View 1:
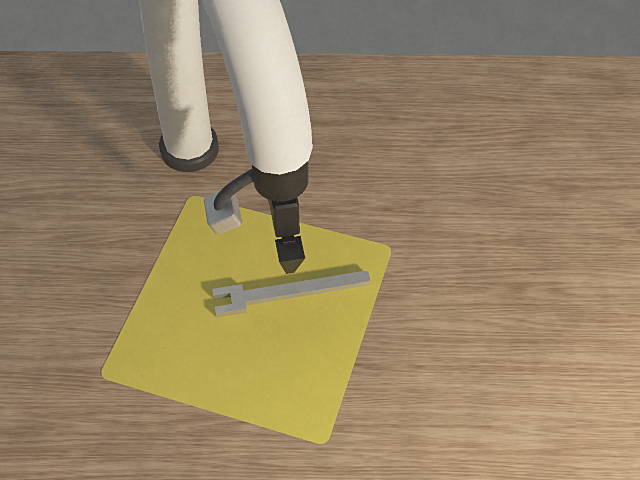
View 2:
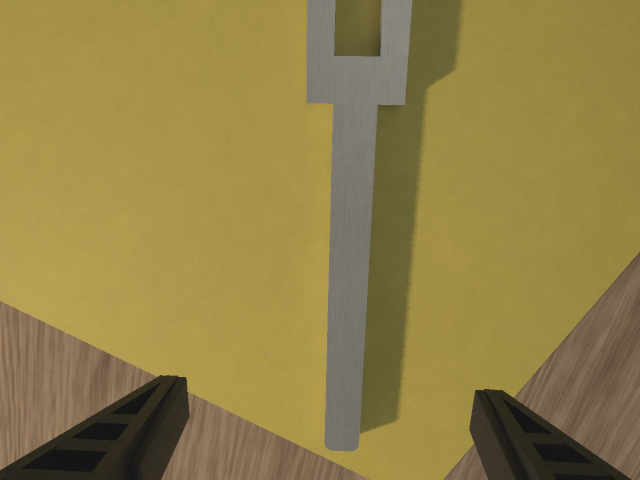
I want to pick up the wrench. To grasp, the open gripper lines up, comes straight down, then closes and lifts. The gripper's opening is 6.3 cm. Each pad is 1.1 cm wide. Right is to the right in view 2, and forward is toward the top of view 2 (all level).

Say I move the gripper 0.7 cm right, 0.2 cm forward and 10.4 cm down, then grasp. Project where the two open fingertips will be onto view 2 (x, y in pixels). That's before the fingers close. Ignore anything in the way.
[278, 239] and [423, 244]

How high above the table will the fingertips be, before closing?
1.5 cm

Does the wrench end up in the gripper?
No

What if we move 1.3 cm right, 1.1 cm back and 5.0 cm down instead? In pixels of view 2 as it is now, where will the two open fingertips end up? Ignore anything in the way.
[276, 329] and [466, 337]

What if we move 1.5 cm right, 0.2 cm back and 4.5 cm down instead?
[279, 313] and [479, 321]

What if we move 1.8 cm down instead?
[210, 351] and [452, 362]

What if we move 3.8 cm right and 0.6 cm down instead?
[356, 384] and [631, 396]

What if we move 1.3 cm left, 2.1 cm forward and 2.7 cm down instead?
[164, 263] and [401, 272]

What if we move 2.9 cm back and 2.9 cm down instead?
[227, 414] and [435, 424]
